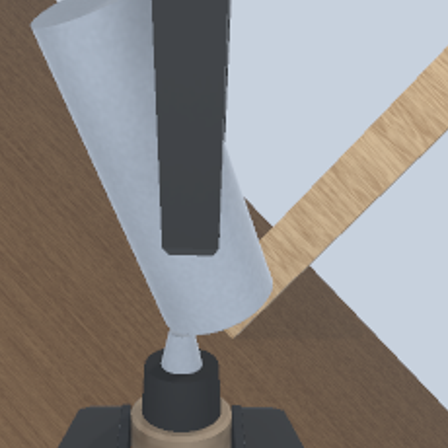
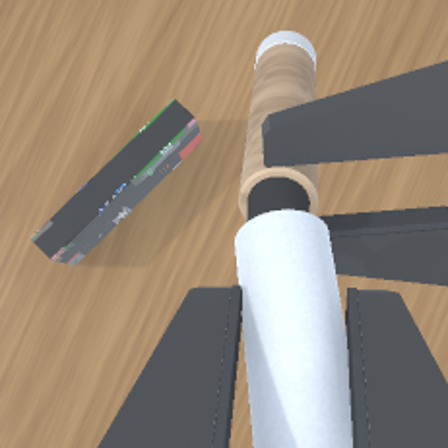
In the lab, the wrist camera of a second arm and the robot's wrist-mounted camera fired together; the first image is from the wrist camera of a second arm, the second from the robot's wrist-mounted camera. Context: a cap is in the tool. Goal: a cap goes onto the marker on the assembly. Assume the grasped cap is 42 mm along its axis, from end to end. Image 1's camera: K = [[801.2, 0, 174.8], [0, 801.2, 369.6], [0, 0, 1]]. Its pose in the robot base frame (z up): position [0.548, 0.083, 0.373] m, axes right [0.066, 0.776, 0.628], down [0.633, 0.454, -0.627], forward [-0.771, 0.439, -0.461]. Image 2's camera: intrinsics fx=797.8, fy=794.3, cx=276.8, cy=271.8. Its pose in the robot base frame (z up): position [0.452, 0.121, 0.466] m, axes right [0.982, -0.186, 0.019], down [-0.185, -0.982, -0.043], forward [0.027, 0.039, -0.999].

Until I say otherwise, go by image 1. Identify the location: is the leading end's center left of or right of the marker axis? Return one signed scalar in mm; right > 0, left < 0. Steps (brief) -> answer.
Leading end at x=218, y=300, marker at x=181, y=331
Gap along the axis ≈ 5.6 mm
Pushed straight on, it lands at x=217, y=336
Its miss has a component of 35.3 px right
Scale that way ≈ 6.99 px/mm
Offset = 35.3 / 6.99 = 5.1 mm
Answer: +5.1
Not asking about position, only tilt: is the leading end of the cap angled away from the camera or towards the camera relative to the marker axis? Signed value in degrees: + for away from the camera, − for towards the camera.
+7
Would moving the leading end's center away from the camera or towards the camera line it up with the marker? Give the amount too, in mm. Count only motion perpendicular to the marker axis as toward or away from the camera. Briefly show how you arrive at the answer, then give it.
Image 1: leading end at x=218, y=300, marker at x=181, y=331
Image 2: leading end at x=281, y=237, marker at x=276, y=243
Let g be the gap along the axis, d the offset away from image 1's camera, and s the offset to the right in image 1
s ≈ 5.0 mm
In image 1 it looks 4.4 mm out along the axis: 0.89 g + 0.46 d - 0.01 s = 4.4
In image 2 it looks 0.9 mm across the axis (right is positive): -1.0 d - 0.08 s = 0.9
Solving: g = 5.7 mm, d = -1.3 mm
Answer: Away, 1.3 mm
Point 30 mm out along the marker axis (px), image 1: x=183, y=118
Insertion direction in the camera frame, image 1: [0.00, 0.87, 0.50]
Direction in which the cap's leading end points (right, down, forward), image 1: [0.35, 0.75, 0.56]
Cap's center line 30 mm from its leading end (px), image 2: x=303, y=400
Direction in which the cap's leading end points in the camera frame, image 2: [-0.10, -0.83, 0.54]
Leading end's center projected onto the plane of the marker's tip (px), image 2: x=282, y=219
